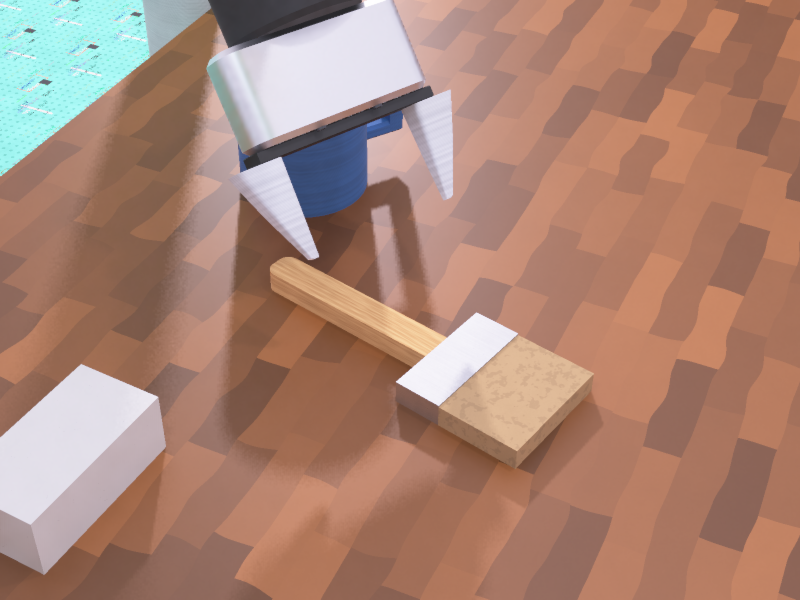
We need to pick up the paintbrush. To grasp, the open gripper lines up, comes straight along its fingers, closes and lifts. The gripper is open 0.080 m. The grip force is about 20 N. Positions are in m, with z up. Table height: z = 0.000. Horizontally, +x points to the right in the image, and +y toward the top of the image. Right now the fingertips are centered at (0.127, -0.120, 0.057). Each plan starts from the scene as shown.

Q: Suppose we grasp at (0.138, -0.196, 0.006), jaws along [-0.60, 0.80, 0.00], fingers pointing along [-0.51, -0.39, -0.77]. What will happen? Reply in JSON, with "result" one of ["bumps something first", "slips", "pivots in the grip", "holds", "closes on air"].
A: {"result": "slips"}

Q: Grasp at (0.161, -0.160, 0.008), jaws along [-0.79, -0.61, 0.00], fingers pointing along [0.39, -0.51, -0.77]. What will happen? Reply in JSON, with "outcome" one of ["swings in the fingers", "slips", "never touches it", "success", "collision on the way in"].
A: {"outcome": "success"}

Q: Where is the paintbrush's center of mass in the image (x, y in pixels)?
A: (445, 360)
